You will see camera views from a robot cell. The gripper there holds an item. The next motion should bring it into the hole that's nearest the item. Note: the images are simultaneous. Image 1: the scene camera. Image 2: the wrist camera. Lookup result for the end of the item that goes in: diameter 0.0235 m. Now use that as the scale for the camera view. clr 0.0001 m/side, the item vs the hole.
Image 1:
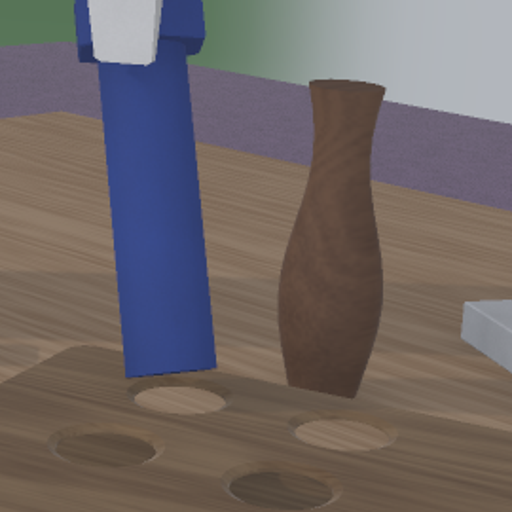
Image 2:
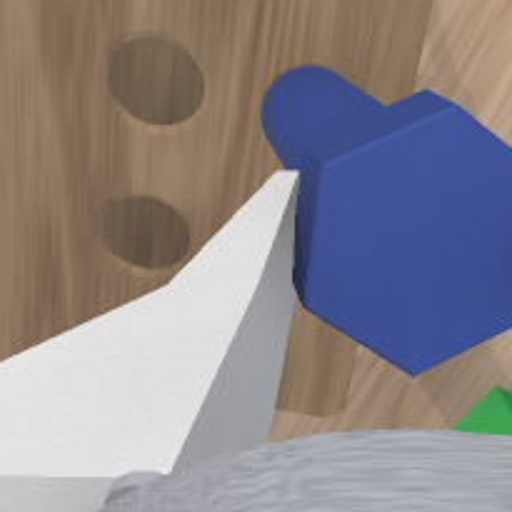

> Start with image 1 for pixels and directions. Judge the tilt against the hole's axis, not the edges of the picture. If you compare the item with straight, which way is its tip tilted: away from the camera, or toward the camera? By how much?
Toward the camera, 20 degrees
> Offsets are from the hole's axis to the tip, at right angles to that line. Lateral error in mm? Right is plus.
-2.6 mm
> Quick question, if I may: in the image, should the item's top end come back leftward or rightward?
It should come back 9° rightward.
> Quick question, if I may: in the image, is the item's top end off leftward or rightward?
It is off 9° leftward.
